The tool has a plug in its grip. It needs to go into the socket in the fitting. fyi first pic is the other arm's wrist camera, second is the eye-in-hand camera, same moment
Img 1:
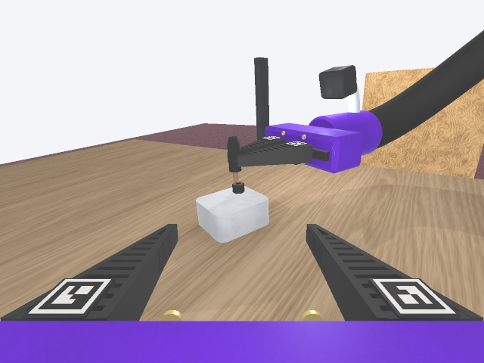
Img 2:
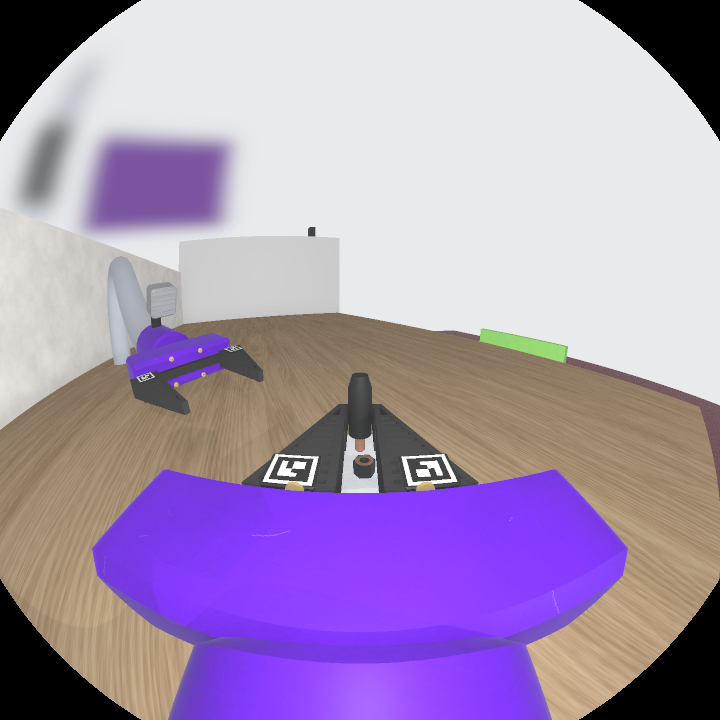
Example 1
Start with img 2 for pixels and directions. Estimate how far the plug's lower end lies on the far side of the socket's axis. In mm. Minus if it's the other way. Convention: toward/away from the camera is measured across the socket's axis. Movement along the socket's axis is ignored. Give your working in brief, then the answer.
Img 2: tip at x=359, y=450, socket at x=364, y=460
Img 1: tip at x=236, y=180, socket at x=238, y=183
Let g be the gap along the axis, d the offset away from img 2's camera, and s the offset to the right in img 2
s ≈ -2.5 mm
In img 2 it looks 5.7 mm out along the axis: 0.81 g + 0.59 d + 0.01 s = 5.7
In img 1 it looks -1.9 mm across the axis (right is positive): -0.89 d - 0.45 s = -1.9
Solving: g = 4.6 mm, d = 3.4 mm
=> 3.4

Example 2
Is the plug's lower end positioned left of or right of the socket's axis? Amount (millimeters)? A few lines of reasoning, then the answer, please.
Tip at x=359, y=450, socket at x=364, y=460
Gap along the axis ≈ 4.6 mm
Pushed straight in, it lands at x=359, y=456
Its miss has a component of 4.4 px left
Scale that way ≈ 1.77 px/mm
Offset = 4.4 / 1.77 = 2.5 mm
=> left, 2.5 mm
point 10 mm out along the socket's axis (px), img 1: x=237, y=174
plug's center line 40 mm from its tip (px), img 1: x=233, y=141
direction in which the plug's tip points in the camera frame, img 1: [0.06, 0.94, 0.35]
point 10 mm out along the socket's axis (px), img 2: x=364, y=445
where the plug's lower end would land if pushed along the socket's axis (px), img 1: x=236, y=185

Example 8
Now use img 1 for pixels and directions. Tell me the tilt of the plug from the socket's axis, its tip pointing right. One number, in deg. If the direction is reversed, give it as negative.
0
